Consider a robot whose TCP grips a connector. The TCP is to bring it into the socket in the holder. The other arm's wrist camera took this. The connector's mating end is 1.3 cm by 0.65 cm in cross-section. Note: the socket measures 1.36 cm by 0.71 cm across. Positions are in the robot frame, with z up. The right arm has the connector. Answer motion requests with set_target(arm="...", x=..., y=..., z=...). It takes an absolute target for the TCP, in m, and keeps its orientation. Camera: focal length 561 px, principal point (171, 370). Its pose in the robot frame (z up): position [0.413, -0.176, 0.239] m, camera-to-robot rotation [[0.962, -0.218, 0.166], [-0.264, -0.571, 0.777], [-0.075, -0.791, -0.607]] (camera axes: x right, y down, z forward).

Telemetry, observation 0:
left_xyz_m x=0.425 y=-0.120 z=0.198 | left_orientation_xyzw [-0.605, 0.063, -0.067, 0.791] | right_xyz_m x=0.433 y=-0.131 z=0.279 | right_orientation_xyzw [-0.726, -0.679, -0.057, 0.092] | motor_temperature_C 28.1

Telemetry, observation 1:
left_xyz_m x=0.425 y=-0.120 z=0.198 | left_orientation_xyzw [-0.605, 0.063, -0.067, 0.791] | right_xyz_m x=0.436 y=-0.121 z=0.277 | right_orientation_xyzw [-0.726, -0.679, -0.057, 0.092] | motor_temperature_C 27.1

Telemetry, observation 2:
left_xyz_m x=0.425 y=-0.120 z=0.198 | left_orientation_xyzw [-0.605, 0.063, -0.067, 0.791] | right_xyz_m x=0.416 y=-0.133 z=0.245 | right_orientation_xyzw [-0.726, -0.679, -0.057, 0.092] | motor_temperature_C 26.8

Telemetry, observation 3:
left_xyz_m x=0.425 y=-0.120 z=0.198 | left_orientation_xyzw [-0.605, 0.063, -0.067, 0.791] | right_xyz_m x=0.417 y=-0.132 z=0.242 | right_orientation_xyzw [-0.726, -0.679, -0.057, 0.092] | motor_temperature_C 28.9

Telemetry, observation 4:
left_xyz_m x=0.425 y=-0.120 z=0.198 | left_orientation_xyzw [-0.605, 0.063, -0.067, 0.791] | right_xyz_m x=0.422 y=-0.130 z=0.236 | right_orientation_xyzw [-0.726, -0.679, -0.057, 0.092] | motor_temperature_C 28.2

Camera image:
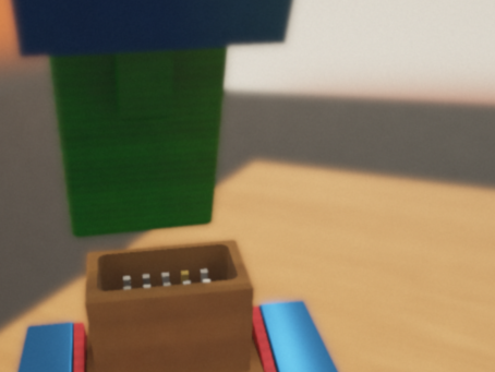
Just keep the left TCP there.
set_target(arm="left", x=0.425, y=-0.120, z=0.198)

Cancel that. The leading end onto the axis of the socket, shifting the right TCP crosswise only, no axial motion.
set_target(arm="right", x=0.424, y=-0.131, z=0.236)
